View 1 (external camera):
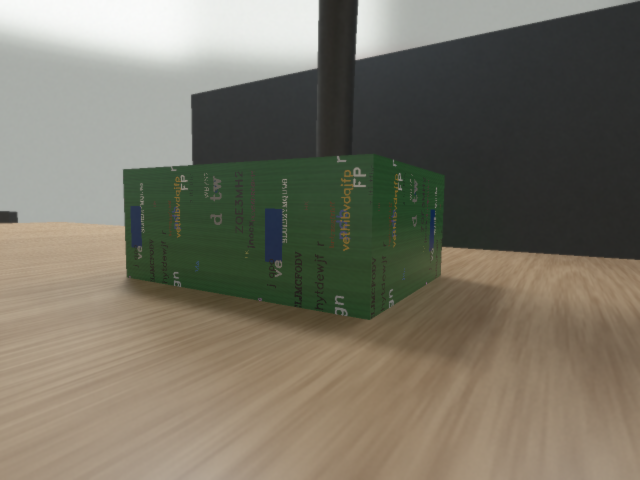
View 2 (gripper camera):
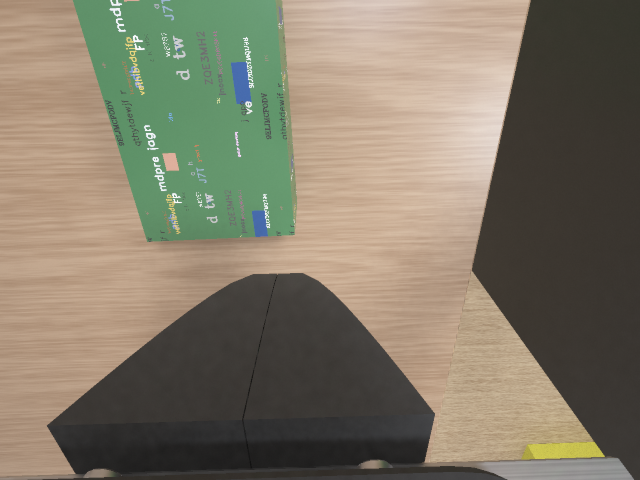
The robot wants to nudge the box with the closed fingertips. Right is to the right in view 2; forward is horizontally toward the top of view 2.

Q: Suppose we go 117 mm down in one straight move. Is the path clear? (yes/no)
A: yes
